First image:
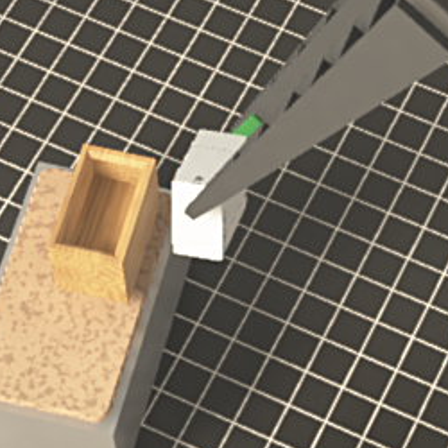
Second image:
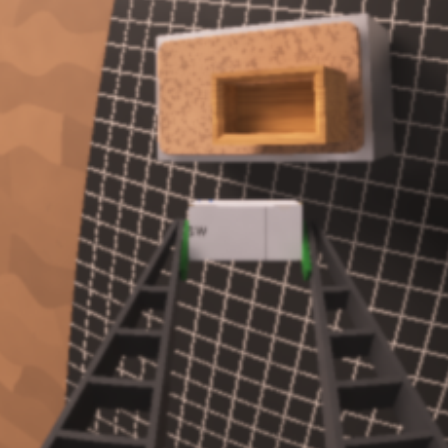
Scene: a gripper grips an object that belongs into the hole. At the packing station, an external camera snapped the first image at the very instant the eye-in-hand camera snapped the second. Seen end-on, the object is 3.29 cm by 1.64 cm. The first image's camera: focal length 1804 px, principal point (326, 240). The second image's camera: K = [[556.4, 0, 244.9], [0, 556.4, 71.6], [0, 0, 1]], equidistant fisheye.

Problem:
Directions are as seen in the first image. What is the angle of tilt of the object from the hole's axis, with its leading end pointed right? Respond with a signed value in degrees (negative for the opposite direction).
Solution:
-4.3
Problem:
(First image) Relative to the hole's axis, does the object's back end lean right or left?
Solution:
Right
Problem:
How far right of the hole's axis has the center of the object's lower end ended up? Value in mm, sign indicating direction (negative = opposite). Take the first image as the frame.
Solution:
36
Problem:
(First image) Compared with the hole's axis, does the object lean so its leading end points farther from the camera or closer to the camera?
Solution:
Closer
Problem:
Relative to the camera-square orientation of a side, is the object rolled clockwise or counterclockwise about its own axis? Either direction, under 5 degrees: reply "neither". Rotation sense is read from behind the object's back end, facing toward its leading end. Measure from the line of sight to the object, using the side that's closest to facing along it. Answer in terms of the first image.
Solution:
Clockwise
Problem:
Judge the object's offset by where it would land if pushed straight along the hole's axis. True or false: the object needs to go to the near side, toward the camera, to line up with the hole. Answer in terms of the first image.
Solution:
False
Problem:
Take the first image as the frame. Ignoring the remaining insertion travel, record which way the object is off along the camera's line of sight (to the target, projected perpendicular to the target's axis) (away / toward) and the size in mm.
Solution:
Toward, 19 mm
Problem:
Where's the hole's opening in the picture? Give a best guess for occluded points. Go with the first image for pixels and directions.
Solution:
(102, 202)
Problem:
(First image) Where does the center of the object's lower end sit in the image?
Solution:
(210, 229)
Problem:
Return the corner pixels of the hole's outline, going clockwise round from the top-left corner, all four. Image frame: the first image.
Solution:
(90, 154), (142, 165), (114, 251), (61, 240)
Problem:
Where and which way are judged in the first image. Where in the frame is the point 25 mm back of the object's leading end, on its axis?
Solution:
(210, 167)
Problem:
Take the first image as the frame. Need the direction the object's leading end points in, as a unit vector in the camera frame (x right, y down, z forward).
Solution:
[-0.04, 0.81, 0.58]
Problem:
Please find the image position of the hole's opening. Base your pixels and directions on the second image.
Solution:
(265, 106)
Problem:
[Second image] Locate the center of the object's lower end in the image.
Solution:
(245, 224)
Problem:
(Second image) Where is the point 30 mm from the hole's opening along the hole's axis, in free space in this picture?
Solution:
(226, 103)
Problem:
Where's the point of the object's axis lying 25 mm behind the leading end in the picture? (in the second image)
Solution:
(245, 231)
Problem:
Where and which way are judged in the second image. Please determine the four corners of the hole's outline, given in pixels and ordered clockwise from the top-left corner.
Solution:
(220, 82), (312, 76), (314, 132), (221, 134)
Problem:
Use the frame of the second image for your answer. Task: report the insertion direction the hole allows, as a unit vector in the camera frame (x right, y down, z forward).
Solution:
[0.43, 0.09, 0.90]
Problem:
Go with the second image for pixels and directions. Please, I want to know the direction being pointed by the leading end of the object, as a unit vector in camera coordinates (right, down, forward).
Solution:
[0.00, 0.19, 0.98]
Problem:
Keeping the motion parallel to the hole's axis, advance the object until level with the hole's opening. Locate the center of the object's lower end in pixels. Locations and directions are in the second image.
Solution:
(254, 221)
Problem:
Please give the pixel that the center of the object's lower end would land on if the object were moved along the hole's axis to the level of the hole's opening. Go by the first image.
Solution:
(211, 240)
